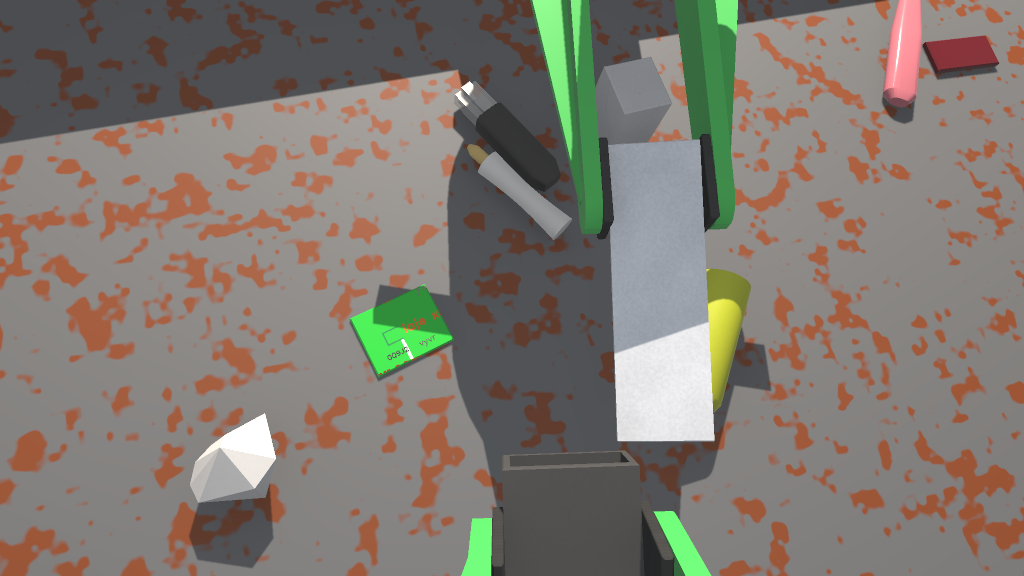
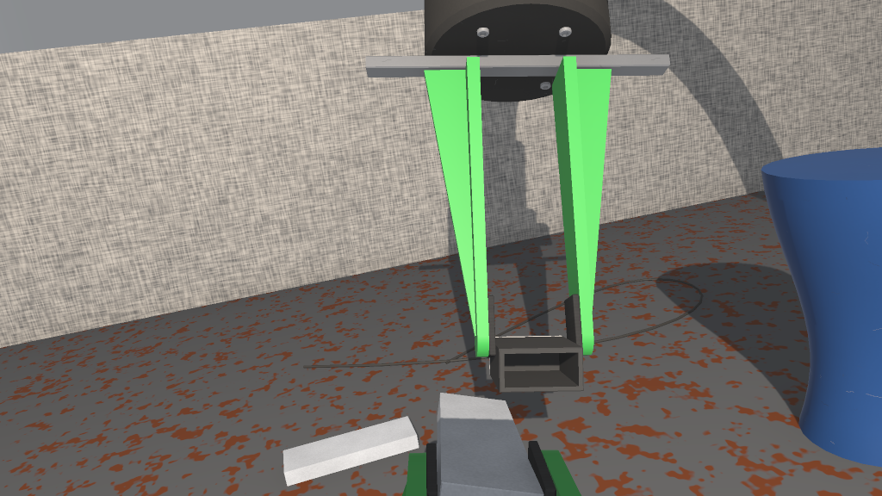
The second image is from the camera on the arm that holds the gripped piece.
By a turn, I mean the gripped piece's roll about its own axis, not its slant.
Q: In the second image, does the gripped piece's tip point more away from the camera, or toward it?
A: away
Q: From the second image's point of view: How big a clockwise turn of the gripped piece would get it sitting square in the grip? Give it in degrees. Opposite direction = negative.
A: -8
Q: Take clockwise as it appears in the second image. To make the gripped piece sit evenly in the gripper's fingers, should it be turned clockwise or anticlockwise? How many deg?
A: 8° anticlockwise
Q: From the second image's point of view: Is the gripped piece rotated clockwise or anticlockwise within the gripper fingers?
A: clockwise
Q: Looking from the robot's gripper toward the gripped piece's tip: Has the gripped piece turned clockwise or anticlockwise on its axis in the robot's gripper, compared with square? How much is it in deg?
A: 8° clockwise
